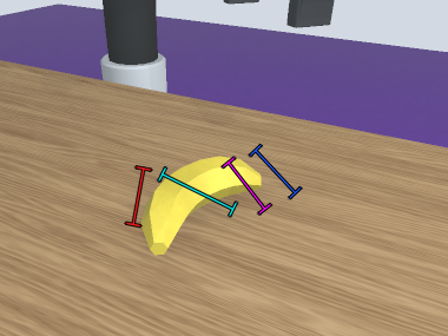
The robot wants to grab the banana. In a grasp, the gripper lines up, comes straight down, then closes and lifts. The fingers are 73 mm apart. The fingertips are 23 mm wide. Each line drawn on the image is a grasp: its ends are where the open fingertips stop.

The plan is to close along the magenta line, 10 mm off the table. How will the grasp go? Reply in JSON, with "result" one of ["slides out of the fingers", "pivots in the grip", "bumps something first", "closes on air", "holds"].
{"result": "holds"}
